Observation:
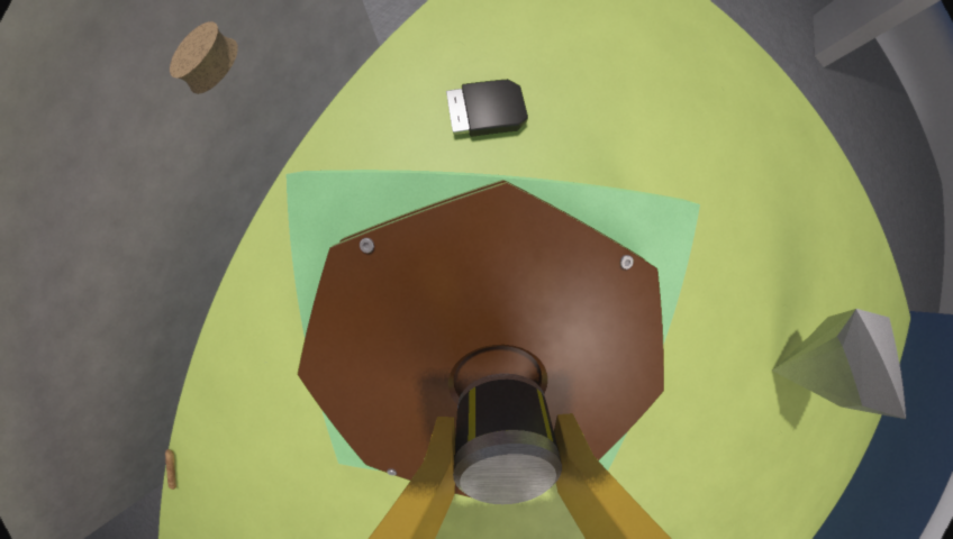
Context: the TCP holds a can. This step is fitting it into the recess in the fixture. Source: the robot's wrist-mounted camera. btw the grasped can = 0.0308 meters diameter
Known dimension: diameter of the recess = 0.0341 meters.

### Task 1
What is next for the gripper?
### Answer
It's lined up and straight, so guide it straight in.
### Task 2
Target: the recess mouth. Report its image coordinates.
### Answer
(498,385)
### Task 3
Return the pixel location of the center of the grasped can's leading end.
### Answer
(501,403)
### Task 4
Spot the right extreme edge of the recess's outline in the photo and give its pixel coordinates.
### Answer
(542,380)
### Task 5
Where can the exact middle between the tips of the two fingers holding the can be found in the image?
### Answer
(504,437)
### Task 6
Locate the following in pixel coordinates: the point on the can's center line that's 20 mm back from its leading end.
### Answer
(505,446)
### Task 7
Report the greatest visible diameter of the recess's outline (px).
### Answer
90
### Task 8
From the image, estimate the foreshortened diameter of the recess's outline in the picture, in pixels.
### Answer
67
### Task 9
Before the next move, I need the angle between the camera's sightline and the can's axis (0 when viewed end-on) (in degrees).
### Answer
43.4
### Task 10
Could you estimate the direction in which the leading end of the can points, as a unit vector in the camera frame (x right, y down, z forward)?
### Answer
[0.00, -0.34, 0.94]
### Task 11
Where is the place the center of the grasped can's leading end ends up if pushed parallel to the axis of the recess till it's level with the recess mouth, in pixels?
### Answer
(499,385)
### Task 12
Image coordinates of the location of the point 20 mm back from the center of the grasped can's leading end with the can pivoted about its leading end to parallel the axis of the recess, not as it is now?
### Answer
(505,446)
